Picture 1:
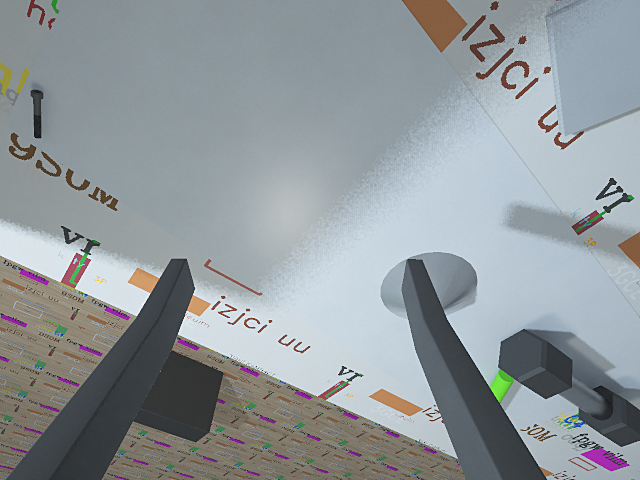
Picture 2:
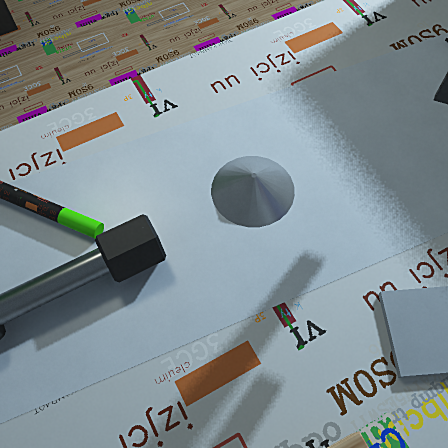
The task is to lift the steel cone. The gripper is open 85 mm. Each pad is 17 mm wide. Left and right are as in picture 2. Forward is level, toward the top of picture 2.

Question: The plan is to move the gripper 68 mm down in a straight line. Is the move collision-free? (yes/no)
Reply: yes
